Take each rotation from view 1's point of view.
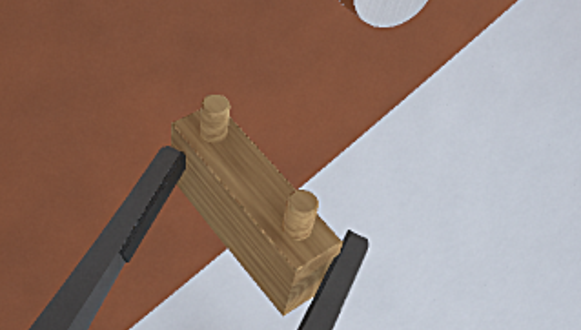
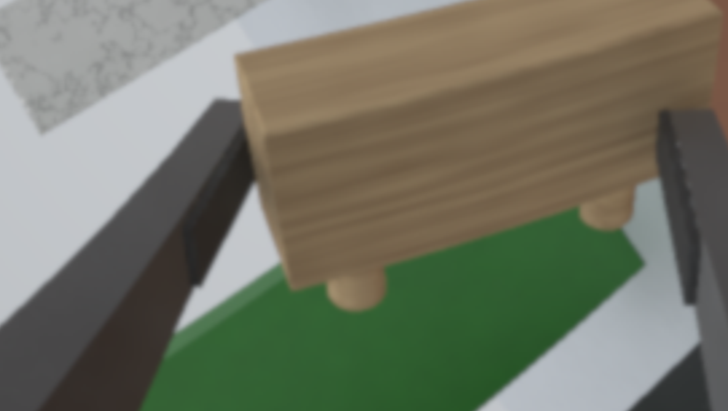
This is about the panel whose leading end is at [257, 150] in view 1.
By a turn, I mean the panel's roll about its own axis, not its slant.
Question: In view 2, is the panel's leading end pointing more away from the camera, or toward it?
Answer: Away
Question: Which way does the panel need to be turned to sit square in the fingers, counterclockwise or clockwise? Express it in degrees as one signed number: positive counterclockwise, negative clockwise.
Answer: 26
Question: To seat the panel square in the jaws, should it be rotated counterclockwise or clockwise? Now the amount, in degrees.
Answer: 26 degrees counterclockwise
